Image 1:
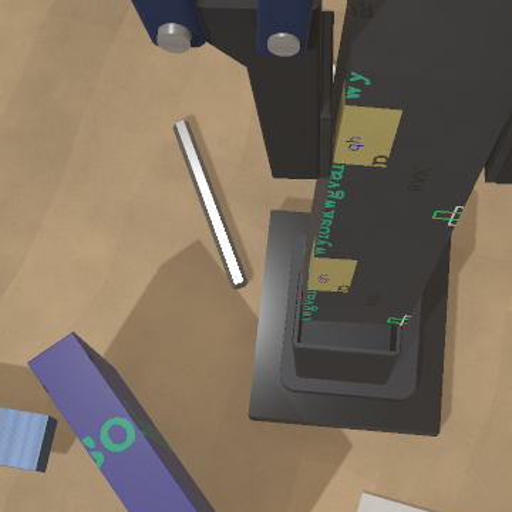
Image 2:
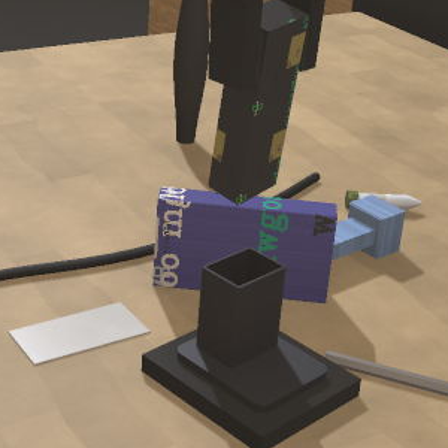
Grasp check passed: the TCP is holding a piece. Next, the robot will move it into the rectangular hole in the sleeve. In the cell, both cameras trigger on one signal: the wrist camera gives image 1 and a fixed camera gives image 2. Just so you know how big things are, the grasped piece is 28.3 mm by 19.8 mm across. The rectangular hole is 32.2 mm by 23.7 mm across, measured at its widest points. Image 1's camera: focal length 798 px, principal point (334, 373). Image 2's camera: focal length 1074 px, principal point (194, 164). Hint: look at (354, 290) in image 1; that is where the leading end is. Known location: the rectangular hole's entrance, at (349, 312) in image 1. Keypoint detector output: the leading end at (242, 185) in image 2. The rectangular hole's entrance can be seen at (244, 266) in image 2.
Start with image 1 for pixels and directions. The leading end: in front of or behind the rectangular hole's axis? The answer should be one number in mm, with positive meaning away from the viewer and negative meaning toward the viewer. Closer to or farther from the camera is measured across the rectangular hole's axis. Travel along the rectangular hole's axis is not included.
-6.4

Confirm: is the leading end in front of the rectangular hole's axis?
Yes

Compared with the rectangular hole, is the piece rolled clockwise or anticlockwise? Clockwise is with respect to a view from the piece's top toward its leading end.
Anticlockwise

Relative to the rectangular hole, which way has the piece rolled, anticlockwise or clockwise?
Anticlockwise

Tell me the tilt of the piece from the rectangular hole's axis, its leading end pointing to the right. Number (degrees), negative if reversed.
-4

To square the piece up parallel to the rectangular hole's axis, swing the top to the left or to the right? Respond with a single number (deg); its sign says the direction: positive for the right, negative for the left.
-4

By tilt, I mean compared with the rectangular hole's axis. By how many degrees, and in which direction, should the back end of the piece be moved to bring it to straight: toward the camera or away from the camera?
10°, toward the camera
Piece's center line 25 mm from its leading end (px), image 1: (369, 243)
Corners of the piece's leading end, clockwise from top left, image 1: (303, 255), (404, 261), (406, 325), (302, 319)
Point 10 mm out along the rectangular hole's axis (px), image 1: (350, 303)
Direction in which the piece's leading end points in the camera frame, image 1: [-0.12, 0.36, 0.92]
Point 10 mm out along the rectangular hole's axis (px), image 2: (246, 249)
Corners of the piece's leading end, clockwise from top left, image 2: (207, 186), (246, 166), (275, 184), (238, 205)
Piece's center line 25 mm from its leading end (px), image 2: (249, 143)
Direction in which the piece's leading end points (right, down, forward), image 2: [-0.12, 0.82, 0.56]
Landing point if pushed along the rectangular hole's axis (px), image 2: (235, 261)
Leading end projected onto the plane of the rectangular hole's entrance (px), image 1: (348, 331)
